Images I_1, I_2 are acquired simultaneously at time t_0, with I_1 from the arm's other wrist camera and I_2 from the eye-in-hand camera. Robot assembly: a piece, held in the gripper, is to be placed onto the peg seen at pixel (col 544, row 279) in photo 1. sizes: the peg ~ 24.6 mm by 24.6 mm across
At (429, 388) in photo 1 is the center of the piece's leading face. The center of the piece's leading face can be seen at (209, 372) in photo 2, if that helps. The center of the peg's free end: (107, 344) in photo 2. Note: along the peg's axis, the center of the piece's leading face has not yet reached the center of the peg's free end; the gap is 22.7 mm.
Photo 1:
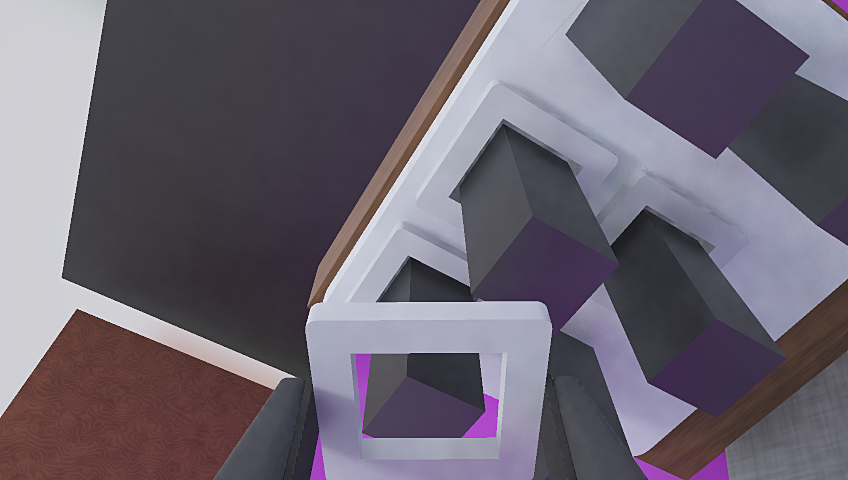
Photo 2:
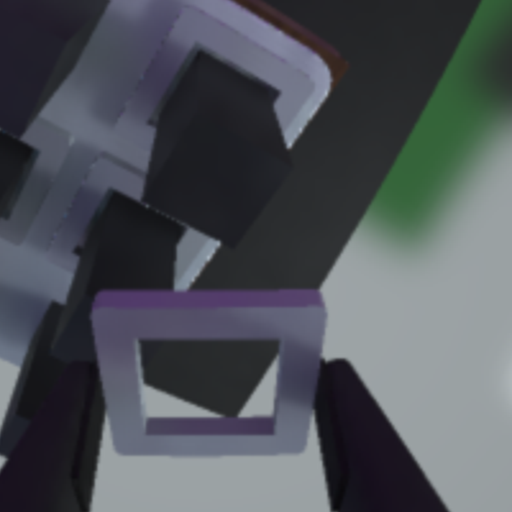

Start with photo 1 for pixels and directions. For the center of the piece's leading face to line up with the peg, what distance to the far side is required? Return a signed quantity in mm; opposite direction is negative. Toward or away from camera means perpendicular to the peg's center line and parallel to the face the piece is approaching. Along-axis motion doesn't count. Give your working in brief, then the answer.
Photo 1: leading end at (429, 388), peg at (544, 279)
Photo 2: leading end at (209, 372), peg at (107, 344)
Let g be the gap along the axis, d the offset away from photo 1's camera, and s the offset to the right in photo 1
s ≈ -28.5 mm
In photo 1 it looks 15.6 mm out along the axis: 0.59 g + 0.8 d + 0.14 s = 15.6
In photo 2 it looks 1.8 mm out along the axis: 0.68 g - 0.67 d + 0.29 s = 1.8
Solving: g = 22.5 mm, d = 7.9 mm
Answer: -7.9

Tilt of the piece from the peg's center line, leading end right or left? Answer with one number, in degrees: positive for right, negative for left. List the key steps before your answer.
Leading end at (429, 388)
10 mm back along its center line: (429, 425)
If it were straight, that would be at (429, 425)
The difference has a component of 0.0 px right
At about 5.06 px/mm, that's 0.0 / 5.06 = 0.0 mm
Its back end leans asin(0.0 / 10) = 0° that way
Answer: 0

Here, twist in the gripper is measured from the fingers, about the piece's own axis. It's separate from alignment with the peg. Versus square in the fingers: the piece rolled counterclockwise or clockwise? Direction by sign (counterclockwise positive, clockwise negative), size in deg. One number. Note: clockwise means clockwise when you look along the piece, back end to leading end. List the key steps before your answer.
Across its leading end, its midline runs from (320, 389) to (537, 388)
Square in the fingers, that would run from (320, 389) to (537, 388)
So it's rolled about 0°
Answer: 0

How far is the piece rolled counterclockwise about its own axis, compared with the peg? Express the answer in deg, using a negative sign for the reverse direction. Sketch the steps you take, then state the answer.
Across its leading end, its midline runs from (320, 389) to (537, 388)
Matched to the peg, that would run from (331, 345) to (517, 428)
So it's rolled about 32° counterclockwise
Answer: 32

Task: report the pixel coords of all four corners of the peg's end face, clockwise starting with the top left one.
(532, 215), (619, 264), (554, 336), (471, 294)

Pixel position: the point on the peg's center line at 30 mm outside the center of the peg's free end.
(570, 369)

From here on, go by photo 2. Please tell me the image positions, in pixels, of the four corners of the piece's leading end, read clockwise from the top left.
(94, 289), (323, 288), (302, 435), (117, 436)

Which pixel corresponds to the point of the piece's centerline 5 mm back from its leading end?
(209, 389)

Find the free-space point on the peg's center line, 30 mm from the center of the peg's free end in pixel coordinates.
(91, 431)

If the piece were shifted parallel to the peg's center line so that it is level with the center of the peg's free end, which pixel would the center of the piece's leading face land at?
(209, 309)

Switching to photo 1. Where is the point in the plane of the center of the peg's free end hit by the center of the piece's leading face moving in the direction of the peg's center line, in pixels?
(428, 321)
